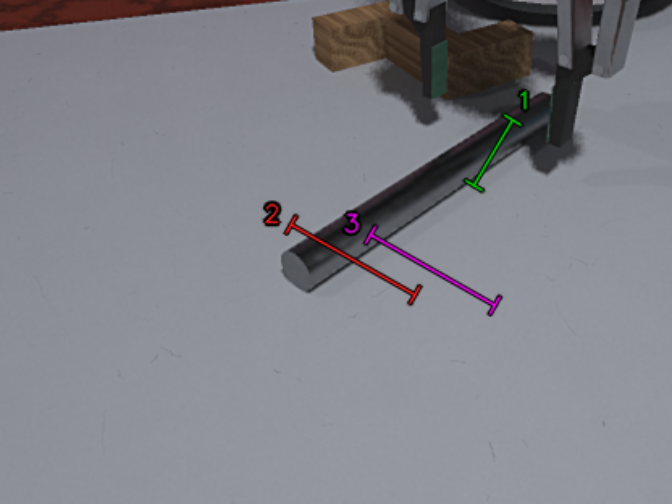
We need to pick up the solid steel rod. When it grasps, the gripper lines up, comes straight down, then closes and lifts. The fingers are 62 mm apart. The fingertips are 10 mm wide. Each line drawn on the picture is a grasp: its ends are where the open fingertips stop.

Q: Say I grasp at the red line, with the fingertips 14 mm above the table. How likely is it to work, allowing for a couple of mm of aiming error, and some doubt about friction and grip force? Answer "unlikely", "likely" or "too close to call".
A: unlikely
